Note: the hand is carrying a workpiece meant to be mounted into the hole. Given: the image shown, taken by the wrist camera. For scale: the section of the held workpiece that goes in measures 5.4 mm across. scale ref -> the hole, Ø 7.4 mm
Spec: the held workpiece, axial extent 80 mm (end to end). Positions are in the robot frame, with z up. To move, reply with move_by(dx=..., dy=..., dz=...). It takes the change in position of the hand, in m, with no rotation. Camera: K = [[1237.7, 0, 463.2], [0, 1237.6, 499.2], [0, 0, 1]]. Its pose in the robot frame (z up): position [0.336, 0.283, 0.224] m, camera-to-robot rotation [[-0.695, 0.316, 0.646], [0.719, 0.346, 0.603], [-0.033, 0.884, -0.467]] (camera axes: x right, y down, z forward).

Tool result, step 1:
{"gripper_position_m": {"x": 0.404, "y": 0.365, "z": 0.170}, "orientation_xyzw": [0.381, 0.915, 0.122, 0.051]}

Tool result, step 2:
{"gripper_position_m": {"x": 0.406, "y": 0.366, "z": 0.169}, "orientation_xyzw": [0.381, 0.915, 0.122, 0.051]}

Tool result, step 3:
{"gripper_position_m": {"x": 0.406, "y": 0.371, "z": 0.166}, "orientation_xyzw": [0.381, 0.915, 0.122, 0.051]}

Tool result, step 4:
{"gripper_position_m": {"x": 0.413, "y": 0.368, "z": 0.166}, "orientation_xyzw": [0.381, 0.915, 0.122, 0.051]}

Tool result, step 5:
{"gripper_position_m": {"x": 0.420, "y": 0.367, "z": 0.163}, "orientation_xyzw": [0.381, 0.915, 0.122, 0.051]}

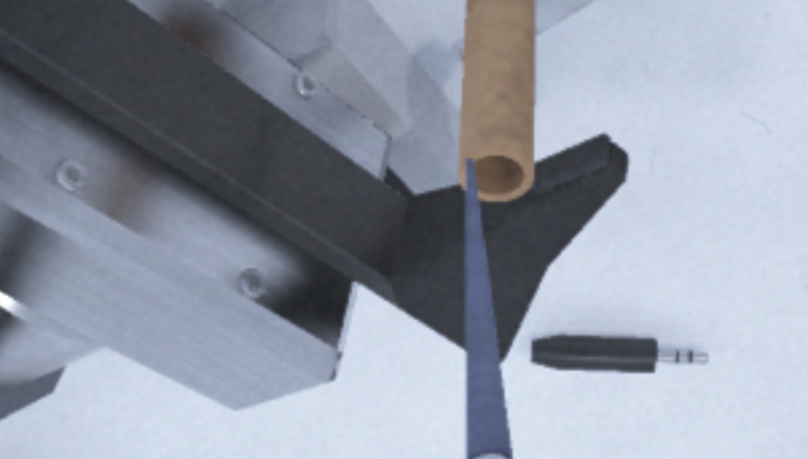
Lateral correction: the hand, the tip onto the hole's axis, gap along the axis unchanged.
move_by(dx=0.000, dy=0.004, dz=0.000)
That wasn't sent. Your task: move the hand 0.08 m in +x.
move_by(dx=0.080, dy=0.000, dz=0.000)
